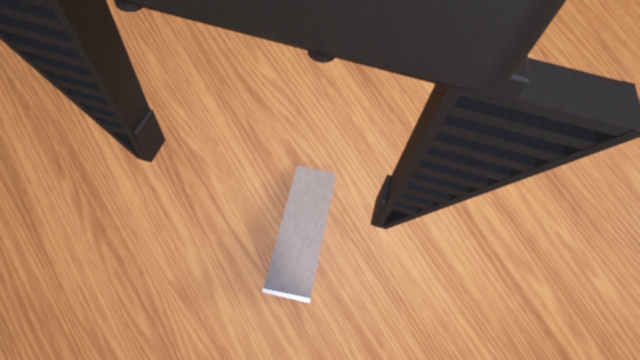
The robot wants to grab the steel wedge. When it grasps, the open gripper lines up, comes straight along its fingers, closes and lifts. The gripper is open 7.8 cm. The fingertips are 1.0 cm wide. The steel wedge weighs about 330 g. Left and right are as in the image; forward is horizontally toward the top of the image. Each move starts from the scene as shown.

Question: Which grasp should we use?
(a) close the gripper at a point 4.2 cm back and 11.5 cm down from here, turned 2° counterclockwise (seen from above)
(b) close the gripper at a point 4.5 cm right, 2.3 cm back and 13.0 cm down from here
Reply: (a)

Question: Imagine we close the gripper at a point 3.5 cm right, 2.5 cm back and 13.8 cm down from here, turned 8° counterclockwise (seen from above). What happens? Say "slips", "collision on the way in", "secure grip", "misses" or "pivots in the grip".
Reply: collision on the way in

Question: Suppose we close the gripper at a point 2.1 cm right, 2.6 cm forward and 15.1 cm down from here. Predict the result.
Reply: A finger hits the table on the way in.

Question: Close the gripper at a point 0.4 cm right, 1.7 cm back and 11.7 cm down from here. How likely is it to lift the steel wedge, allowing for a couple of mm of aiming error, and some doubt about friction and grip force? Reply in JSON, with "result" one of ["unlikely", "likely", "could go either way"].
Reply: {"result": "could go either way"}

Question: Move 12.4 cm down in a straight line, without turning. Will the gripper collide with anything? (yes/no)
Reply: no
